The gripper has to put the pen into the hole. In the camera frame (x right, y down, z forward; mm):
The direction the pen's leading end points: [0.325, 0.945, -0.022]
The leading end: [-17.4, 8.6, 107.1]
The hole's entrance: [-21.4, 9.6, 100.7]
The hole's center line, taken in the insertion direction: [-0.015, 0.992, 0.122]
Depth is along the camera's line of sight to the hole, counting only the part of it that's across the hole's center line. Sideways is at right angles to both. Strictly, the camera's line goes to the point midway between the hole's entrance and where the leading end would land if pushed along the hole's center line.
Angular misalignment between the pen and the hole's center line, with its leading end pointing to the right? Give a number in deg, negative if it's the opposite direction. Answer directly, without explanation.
18
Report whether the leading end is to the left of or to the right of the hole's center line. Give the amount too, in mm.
5 mm right
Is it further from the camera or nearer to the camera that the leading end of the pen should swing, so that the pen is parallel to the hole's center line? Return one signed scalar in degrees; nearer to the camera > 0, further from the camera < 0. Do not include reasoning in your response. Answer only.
-12
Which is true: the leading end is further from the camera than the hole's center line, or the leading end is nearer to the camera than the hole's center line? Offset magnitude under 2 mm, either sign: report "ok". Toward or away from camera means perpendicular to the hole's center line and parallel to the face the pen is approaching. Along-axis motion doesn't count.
Further
